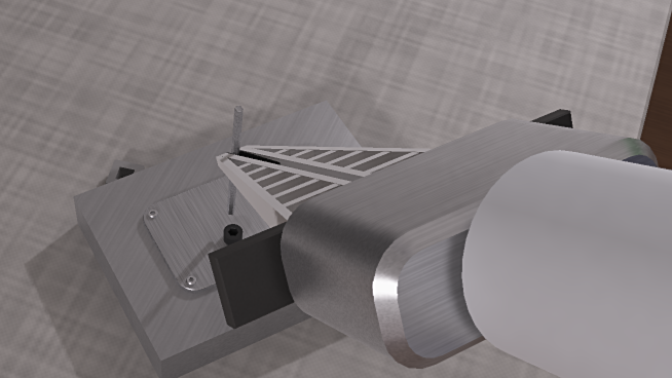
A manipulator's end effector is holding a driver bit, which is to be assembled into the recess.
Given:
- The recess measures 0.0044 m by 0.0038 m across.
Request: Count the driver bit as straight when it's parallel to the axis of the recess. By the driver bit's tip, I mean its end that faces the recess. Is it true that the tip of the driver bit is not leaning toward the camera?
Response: Yes
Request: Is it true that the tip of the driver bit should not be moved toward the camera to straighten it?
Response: No
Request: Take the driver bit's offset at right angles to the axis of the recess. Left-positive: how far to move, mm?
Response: -1.5 mm
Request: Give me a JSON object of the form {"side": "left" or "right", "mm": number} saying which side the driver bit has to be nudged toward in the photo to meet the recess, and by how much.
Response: {"side": "right", "mm": 1.5}
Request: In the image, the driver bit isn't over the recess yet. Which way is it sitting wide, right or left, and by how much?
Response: Left, 1.5 mm
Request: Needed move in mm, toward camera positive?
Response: 7.6 mm
